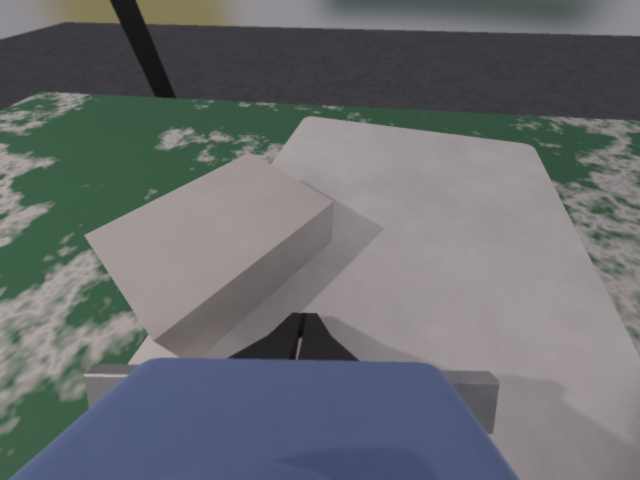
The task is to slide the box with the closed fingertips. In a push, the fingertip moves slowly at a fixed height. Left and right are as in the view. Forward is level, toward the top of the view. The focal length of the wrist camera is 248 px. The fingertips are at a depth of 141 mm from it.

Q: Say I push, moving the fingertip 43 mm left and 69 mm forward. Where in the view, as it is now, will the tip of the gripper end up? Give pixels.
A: [250, 227]

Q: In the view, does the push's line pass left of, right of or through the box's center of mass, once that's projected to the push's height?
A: Right of it

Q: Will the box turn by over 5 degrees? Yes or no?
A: Yes

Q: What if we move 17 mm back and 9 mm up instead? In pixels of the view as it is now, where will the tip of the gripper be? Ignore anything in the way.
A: [302, 340]
